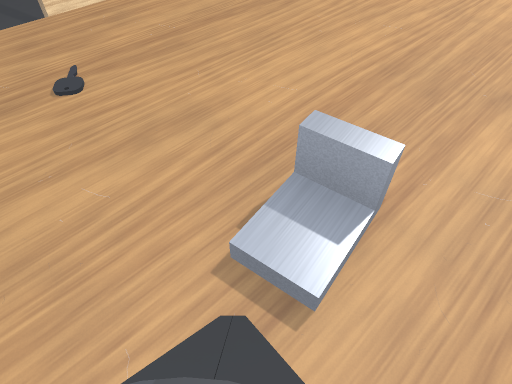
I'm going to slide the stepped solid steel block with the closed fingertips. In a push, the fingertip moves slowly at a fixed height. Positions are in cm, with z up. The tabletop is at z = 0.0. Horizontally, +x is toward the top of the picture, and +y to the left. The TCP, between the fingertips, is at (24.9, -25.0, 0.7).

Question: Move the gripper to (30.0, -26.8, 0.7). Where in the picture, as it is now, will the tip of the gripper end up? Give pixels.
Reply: (270, 227)

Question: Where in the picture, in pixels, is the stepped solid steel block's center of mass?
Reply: (322, 201)

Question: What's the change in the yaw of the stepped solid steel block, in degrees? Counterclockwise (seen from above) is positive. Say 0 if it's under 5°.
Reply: -13

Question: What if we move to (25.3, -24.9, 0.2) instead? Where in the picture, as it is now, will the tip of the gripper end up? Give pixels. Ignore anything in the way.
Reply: (231, 318)

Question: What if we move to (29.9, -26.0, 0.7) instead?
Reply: (255, 228)

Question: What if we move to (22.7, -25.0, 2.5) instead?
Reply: (228, 363)
